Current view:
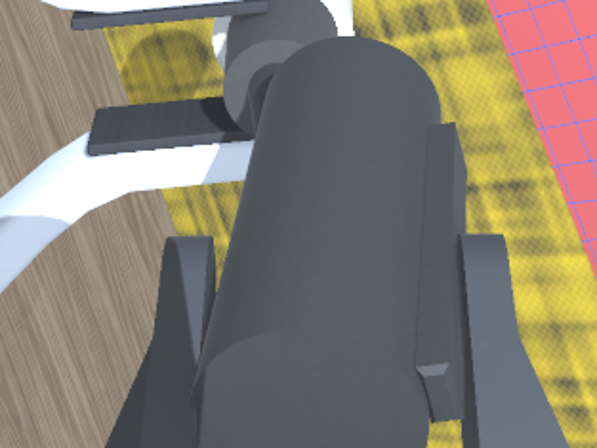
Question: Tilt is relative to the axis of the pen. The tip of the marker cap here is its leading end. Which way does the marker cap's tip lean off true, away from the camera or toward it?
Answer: Toward
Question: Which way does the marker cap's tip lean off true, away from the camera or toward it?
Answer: Toward
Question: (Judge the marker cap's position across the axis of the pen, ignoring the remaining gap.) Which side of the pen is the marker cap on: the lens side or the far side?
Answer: the lens side
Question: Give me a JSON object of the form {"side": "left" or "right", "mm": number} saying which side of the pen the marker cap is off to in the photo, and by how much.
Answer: {"side": "right", "mm": 7.8}
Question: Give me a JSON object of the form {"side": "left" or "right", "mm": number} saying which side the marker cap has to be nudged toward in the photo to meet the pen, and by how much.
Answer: {"side": "left", "mm": 7.8}
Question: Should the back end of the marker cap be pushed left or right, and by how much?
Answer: Right, 5.2°
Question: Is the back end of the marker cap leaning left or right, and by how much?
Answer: Left, 5.2°
